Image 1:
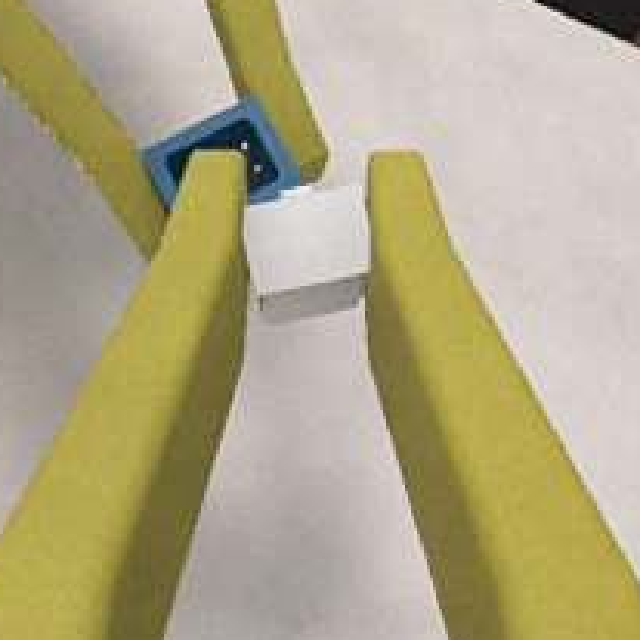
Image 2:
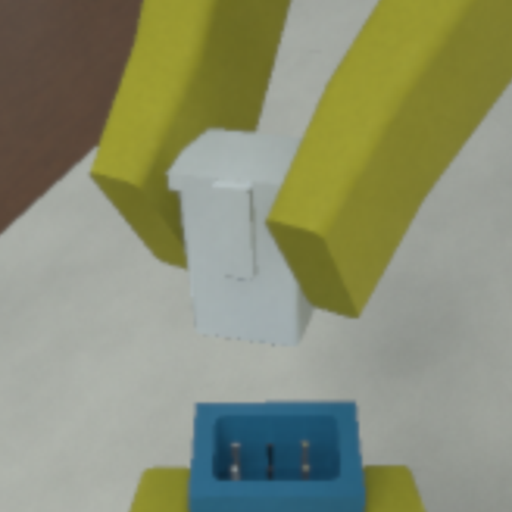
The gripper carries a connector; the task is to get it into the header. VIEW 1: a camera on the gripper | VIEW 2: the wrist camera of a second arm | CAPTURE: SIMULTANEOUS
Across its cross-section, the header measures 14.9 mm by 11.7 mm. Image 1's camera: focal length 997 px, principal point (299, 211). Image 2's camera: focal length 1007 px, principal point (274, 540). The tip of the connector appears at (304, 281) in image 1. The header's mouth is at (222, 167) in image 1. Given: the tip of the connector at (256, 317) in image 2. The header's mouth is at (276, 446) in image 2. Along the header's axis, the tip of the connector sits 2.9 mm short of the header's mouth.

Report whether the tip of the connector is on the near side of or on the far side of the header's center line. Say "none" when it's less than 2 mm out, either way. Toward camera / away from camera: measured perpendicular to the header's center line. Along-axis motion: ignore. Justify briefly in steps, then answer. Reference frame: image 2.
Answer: Image 2: tip at (256, 317), header at (276, 446)
Image 1: tip at (304, 281), header at (222, 167)
Let g be the gap along the axis, d the offset away from image 2's camera, and s the offset to the right in image 2
s ≈ -2.1 mm
In image 2 it looks 17.0 mm out along the axis: 0.75 g + 0.67 d + 0.01 s = 17.0
In image 1 it looks -18.7 mm out along the axis: 0.34 g - 0.91 d - 0.24 s = -18.7
Solving: g = 2.9 mm, d = 22.2 mm
So: far side
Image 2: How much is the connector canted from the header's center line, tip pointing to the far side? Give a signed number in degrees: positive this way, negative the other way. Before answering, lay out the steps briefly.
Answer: If it were straight, the connector would be seen about 55° from end-on
It's seen about 55° from end-on
Its back end leans 55 - 55 = 0°
So: 0
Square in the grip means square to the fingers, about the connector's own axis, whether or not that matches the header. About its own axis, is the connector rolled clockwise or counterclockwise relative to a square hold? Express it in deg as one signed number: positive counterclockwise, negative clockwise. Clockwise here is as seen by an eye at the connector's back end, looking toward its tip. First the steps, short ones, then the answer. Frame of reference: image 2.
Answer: Across its tip, its midline runs from (205, 311) to (309, 324)
Square in the fingers, that would run from (210, 304) to (304, 331)
So it's rolled about 13° counterclockwise
So: 13
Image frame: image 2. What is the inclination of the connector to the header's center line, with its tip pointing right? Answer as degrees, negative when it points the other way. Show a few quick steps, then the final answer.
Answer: Tip at (256, 317)
20 mm back along its center line: (248, 174)
If it were straight, that would be at (253, 174)
The difference has a component of 4.3 px left
At about 8.53 px/mm, that's 4.3 / 8.53 = 0.5 mm
Its back end leans asin(0.5 / 20) = 1° that way, so its tip points right
So: 1
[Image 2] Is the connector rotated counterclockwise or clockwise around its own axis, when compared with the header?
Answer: clockwise
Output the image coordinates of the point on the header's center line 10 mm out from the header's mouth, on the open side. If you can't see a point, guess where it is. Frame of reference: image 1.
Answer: (216, 144)
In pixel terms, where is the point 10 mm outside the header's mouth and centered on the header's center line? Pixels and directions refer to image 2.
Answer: (275, 379)
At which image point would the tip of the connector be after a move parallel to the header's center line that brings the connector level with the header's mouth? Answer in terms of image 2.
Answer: (257, 336)
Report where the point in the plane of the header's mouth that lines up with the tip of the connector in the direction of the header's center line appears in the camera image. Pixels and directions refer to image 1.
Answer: (304, 285)
